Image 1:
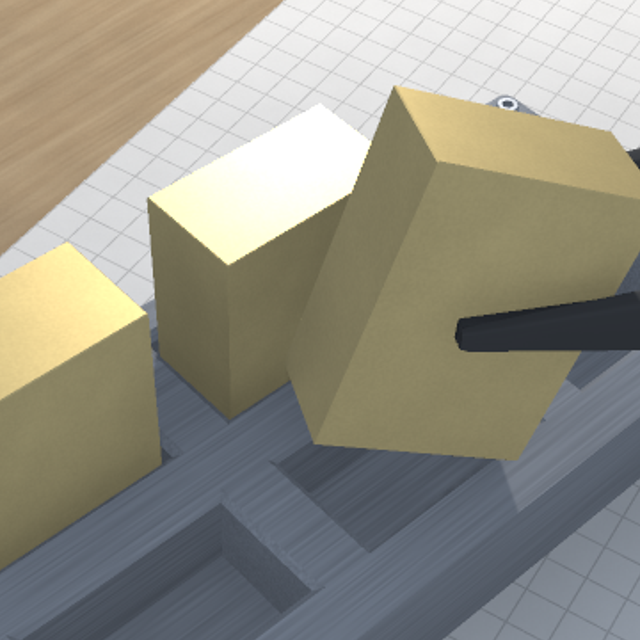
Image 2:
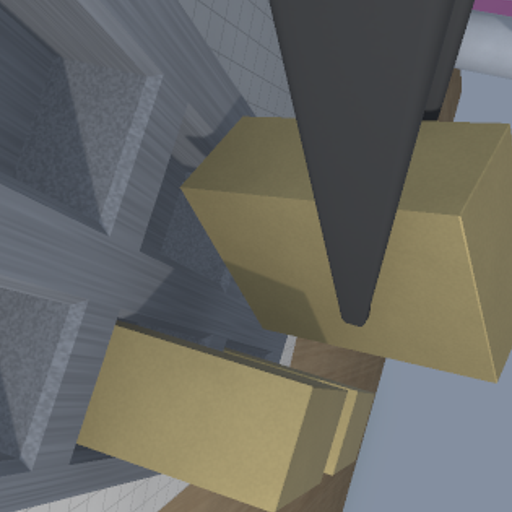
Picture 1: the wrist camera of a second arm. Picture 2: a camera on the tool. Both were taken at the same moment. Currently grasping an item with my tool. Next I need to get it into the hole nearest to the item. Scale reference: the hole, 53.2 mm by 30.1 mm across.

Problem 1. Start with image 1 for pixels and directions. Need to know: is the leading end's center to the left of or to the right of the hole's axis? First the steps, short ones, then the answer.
Leading end at x=401, y=412, hole at x=408, y=438
Gap along the axis ≈ 11.1 mm
Pushed straight in, it lands at x=396, y=443
Its miss has a component of 11.2 px to the left
Scale that way ≈ 4.38 px/mm
Offset = 11.2 / 4.38 = 2.6 mm
Final answer: left
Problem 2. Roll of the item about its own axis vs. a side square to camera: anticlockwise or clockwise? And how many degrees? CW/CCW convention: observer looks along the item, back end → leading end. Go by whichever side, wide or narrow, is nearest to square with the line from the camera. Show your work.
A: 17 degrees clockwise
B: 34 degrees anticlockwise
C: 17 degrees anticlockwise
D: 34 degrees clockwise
Across its leading end, its midline runs from x=298, y=402 to x=496, y=421
Square to the camera, that would run from x=300, y=363 to x=501, y=461
So it's rolled about 34° anticlockwise
Final answer: B
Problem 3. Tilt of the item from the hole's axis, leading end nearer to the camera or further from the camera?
nearer
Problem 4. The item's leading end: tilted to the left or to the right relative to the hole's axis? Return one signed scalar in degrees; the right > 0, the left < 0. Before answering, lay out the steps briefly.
Leading end at x=401, y=412
50 mm back along its center line: x=494, y=221
If it were straight, that would be at x=426, y=243
The difference has a component of 64.1 px to the right
At about 5.2 px/mm, that's 64.1 / 5.2 = 12.3 mm
Its back end leans asin(12.3 / 50) = 14° that way, so its leading end points to the left
Final answer: -14
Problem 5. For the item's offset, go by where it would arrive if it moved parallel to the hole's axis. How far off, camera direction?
2.0 mm too close to the camera.
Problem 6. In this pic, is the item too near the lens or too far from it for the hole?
Too near
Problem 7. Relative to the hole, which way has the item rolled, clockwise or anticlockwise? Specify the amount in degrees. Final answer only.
clockwise, 29 degrees
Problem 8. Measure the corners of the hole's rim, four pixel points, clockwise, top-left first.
x=277, y=458, x=442, y=345, x=534, y=419, x=369, y=542
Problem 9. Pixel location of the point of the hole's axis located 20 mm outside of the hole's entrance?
x=417, y=381
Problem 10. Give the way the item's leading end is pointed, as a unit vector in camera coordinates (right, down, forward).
[-0.33, 0.68, 0.65]
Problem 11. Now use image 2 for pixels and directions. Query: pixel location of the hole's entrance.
x=210, y=212
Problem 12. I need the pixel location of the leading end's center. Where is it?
x=252, y=229
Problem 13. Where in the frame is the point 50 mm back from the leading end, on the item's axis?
x=428, y=253
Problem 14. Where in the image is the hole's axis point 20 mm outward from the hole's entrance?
x=282, y=231
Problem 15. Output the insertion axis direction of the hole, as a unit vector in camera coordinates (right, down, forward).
[-0.94, -0.27, 0.19]
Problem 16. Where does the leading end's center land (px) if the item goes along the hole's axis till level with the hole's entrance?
x=213, y=218
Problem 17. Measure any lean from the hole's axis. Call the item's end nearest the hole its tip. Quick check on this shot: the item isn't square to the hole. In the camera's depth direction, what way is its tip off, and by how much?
Away from the camera, 20°
